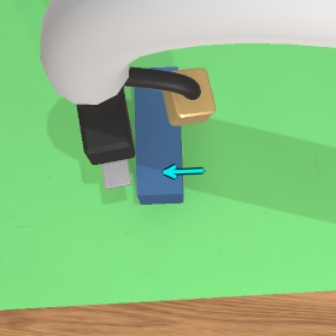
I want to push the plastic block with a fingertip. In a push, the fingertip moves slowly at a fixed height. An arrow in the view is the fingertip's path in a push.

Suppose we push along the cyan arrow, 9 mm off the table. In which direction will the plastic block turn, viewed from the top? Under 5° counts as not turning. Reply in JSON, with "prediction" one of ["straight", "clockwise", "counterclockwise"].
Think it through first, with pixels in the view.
The push goes from (202, 170) to (165, 172).
In the view, it goes mostly left.
The center of mass is at (159, 136).
The push's line passes below the center of mass.
Pushing left, below the center of mass, turns it clockwise.
Answer: {"prediction": "clockwise"}
